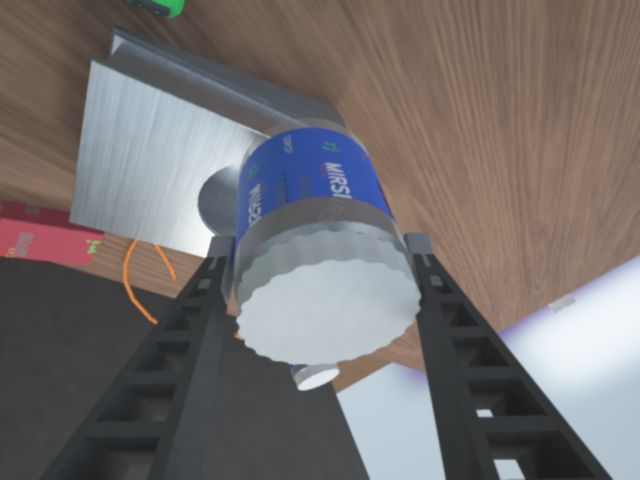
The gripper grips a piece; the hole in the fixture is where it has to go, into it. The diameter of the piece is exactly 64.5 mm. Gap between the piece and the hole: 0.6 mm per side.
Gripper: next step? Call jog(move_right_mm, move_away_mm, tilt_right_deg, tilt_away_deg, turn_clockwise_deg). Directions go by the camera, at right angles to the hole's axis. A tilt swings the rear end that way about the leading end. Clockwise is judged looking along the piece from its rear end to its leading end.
jog(-28.0, 35.0, -1, 0, 0)

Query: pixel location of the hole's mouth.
(255, 209)

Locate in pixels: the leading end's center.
(305, 177)

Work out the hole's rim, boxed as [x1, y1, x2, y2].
[197, 161, 309, 248]

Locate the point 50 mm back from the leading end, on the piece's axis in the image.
(318, 250)

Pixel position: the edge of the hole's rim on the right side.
(310, 206)

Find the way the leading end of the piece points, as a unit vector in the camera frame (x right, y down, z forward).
[-0.13, -0.70, 0.70]

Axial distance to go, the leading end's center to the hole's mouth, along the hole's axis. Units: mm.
20.1 mm

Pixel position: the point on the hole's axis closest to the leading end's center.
(254, 232)

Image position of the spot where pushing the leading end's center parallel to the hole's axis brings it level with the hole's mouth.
(302, 156)
